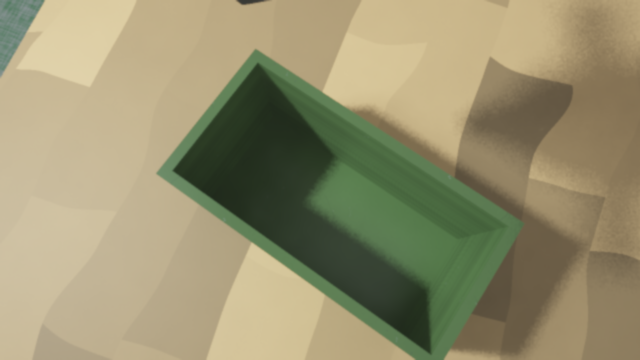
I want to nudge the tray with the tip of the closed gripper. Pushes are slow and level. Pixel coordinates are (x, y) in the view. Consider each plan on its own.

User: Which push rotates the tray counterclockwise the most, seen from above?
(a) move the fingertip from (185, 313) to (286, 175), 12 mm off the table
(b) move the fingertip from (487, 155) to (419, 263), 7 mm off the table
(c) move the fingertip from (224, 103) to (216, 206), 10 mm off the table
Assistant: (c)

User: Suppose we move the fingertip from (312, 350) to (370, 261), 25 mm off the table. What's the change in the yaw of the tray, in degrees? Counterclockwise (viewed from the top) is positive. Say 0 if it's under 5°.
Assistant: 21

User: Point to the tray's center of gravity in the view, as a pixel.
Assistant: (334, 212)

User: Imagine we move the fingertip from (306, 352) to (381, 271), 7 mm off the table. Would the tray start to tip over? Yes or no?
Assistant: No

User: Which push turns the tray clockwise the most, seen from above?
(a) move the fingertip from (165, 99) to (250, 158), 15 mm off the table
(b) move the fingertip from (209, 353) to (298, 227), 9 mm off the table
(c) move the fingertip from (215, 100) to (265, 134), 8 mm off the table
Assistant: (b)

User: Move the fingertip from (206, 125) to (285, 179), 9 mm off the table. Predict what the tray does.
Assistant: It slides along with almost no turn.

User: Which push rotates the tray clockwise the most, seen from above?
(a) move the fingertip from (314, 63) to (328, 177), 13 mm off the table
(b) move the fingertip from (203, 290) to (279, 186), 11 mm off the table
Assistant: (b)
